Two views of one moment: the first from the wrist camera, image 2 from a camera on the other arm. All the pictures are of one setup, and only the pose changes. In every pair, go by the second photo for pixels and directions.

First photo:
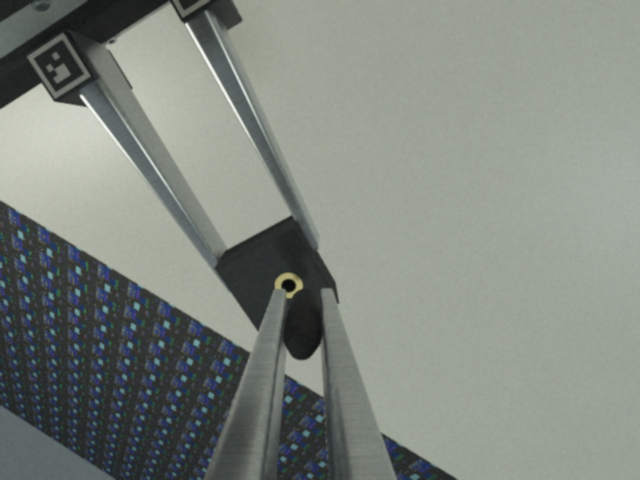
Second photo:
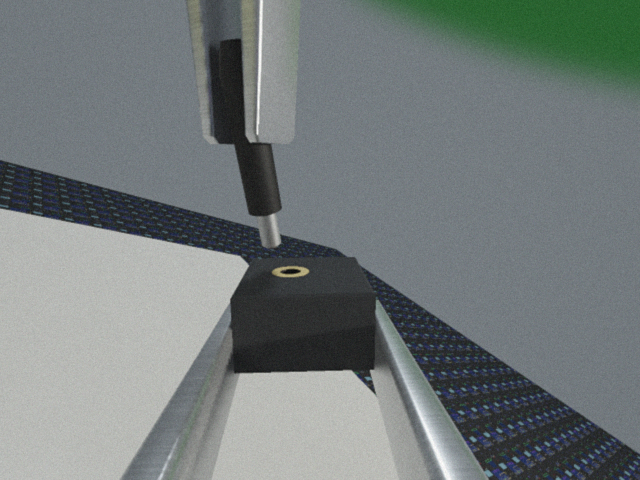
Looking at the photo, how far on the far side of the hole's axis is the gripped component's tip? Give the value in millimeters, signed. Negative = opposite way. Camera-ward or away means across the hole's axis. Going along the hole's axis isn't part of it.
4
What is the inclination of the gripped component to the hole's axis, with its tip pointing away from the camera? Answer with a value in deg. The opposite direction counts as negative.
13
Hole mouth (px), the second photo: (290, 271)
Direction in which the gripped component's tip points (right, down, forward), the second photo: [0.12, 0.90, 0.42]

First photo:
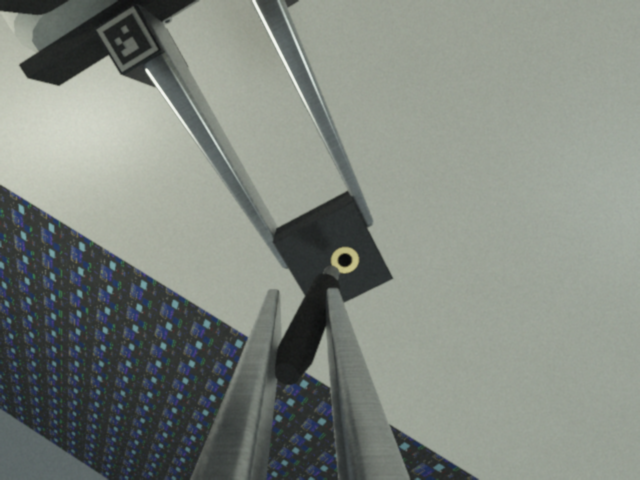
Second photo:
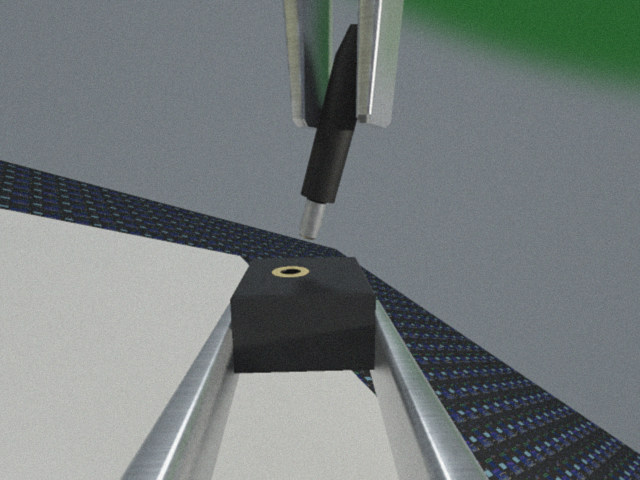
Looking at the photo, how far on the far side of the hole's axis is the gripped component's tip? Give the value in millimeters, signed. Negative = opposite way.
-2
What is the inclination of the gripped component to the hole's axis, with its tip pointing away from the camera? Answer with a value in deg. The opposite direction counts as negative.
4
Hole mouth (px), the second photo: (290, 271)
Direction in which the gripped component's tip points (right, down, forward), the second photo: [-0.25, 0.94, 0.24]

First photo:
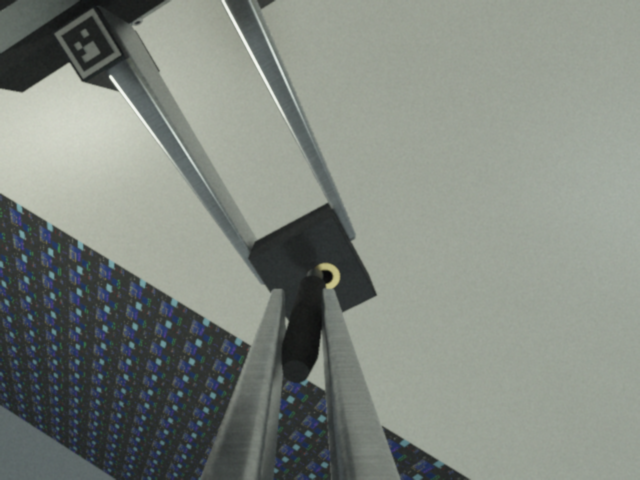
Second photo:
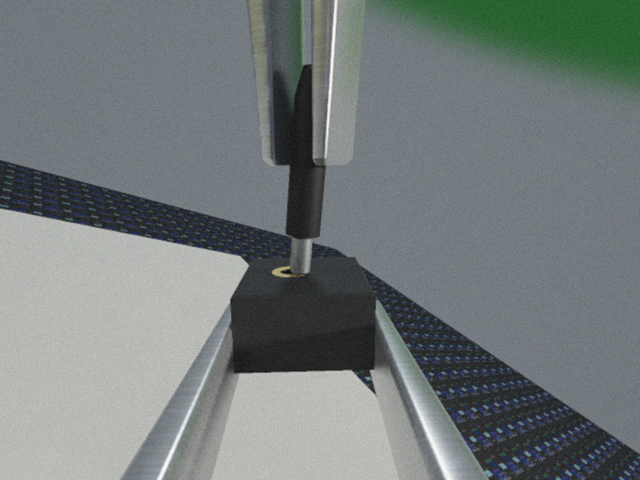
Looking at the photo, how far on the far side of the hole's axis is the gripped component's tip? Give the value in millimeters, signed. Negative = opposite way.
-3
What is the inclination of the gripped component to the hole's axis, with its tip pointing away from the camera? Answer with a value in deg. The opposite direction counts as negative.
3
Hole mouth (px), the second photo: (290, 271)
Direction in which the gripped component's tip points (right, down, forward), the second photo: [-0.09, 0.97, 0.23]
